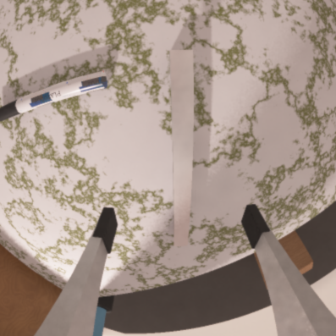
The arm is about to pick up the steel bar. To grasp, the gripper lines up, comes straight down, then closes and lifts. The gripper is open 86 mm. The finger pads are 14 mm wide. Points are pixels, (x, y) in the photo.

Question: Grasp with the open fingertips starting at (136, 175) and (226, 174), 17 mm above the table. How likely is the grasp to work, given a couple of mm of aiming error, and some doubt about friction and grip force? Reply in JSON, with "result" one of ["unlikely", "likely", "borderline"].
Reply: {"result": "borderline"}
